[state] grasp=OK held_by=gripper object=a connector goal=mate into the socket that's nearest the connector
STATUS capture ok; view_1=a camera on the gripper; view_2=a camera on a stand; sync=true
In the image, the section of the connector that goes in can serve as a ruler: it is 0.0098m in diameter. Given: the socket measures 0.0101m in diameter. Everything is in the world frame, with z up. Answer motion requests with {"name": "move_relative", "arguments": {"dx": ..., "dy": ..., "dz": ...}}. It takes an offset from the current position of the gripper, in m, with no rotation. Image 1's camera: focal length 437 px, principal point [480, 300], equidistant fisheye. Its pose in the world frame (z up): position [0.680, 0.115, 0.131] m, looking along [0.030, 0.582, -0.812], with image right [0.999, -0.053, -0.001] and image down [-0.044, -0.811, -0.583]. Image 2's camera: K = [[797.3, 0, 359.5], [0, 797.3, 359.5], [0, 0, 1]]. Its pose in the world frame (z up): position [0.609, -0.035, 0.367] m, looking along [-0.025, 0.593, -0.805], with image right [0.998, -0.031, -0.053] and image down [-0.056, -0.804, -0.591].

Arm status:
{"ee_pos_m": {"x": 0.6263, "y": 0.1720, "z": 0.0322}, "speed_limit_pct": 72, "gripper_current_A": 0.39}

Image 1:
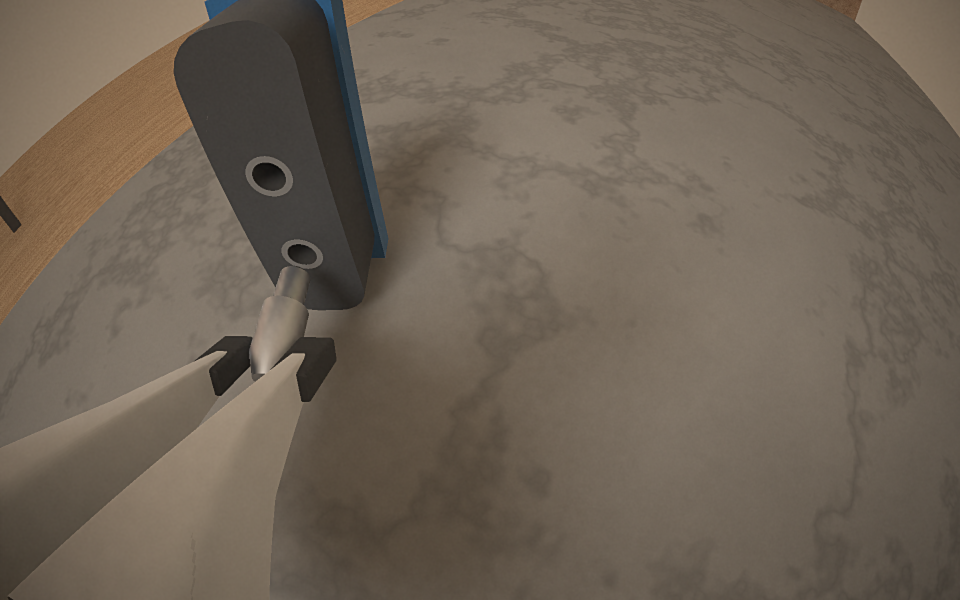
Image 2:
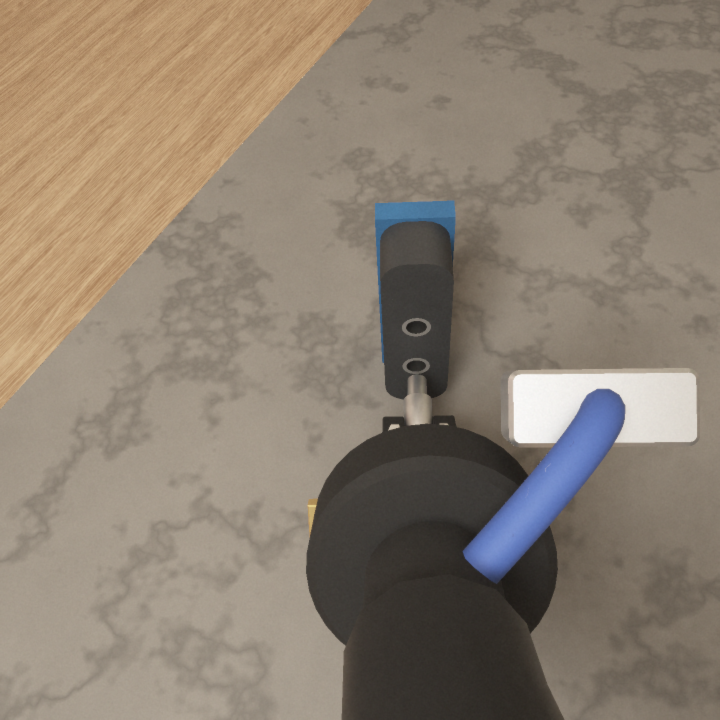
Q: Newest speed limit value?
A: 72%
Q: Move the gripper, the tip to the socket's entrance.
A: {"name": "move_relative", "arguments": {"dx": 0.0003, "dy": 0.0075, "dz": 0.0000}}
